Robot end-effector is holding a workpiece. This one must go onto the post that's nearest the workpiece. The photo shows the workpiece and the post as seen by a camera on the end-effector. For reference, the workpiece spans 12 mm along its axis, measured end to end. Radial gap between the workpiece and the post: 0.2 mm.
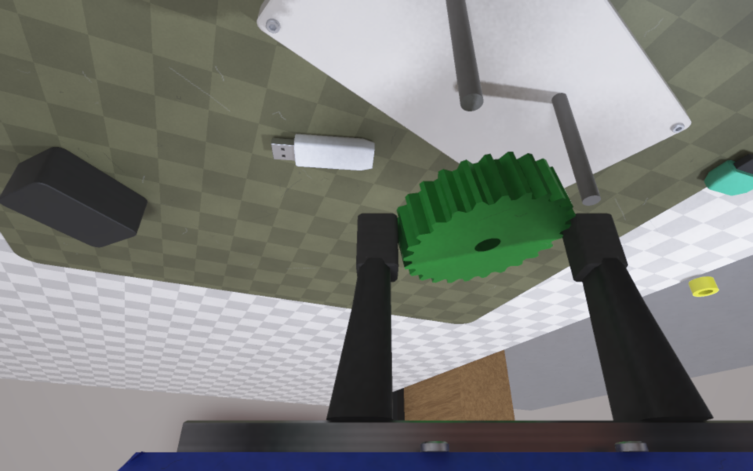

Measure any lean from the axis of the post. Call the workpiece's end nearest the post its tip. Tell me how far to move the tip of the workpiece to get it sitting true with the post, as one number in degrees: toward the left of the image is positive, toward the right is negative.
-10°

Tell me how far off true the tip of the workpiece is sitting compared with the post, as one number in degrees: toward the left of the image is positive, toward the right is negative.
10°

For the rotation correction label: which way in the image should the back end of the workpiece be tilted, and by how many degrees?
Left, 10°

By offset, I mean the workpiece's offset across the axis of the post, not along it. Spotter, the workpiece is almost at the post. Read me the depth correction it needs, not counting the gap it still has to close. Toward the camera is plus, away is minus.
+9.7 mm

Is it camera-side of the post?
No.

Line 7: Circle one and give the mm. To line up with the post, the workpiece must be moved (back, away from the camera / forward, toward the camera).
Forward, toward the camera, 9.7 mm

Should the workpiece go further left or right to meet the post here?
right

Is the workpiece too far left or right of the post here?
left

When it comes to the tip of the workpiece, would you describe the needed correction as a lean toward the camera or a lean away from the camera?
Away
